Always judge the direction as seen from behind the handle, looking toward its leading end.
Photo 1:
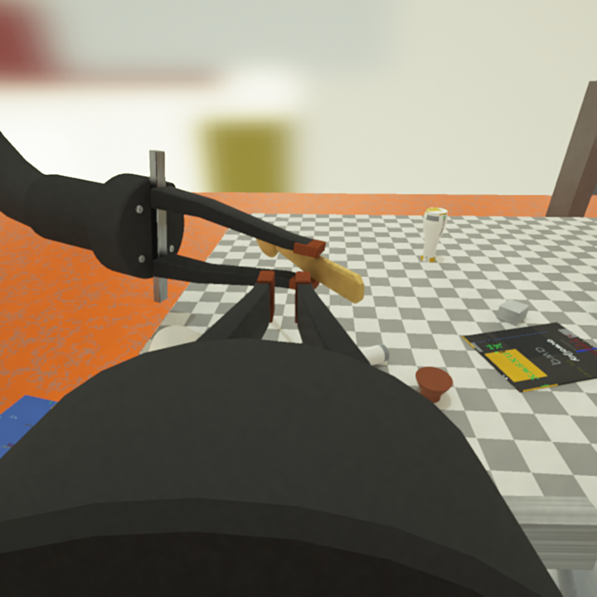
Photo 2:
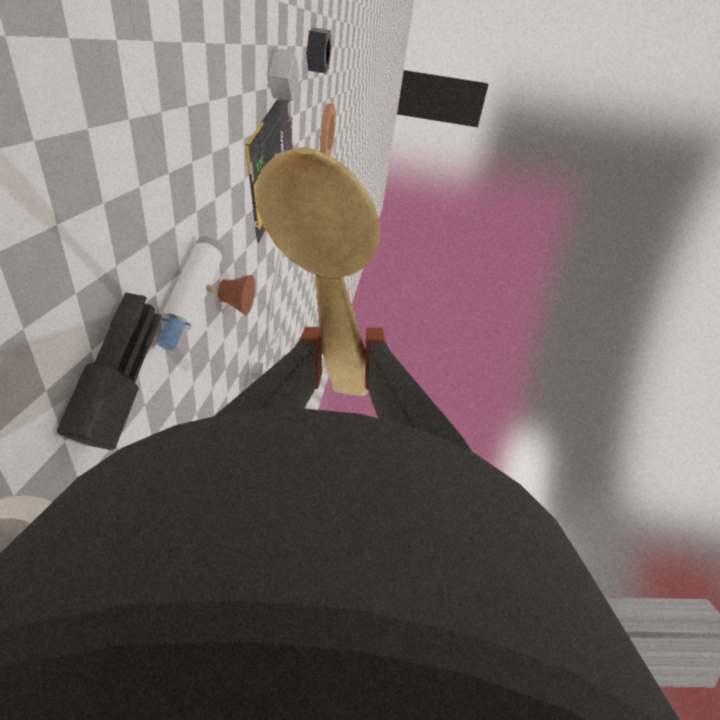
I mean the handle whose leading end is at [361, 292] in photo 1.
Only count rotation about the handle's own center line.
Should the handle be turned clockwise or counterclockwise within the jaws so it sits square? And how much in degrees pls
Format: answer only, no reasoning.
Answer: 9° counterclockwise
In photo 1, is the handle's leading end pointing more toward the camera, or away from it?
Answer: Toward
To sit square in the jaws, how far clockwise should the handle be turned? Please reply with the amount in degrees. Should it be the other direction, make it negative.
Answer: -9
